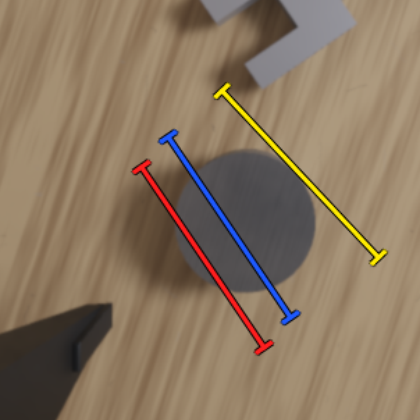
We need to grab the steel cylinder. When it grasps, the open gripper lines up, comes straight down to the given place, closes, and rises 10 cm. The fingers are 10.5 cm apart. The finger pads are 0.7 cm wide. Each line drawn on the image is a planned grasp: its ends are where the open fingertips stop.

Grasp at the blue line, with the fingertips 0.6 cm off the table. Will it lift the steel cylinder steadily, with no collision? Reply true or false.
true
